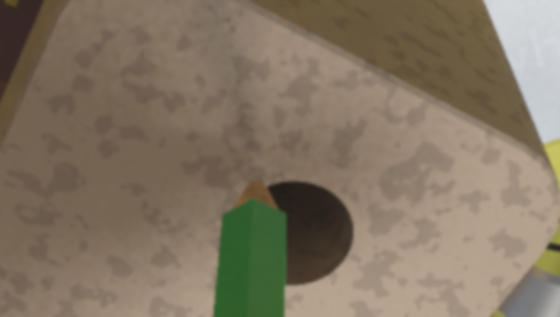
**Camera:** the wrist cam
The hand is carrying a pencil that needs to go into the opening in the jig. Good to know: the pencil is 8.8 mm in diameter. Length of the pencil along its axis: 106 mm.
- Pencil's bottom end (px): (257, 177)
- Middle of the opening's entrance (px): (292, 235)
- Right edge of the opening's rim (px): (353, 232)
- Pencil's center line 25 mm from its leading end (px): (251, 289)
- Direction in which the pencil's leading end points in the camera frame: [0.03, -0.63, 0.77]
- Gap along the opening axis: 1.7 mm
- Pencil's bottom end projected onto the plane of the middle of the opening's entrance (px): (256, 170)
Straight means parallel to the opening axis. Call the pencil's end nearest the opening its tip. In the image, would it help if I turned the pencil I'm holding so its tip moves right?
No
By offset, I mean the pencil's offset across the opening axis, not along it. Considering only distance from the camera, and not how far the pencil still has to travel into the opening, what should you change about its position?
Move it farther from the camera
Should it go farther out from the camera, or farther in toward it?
Farther out from the camera, 10.0 mm.
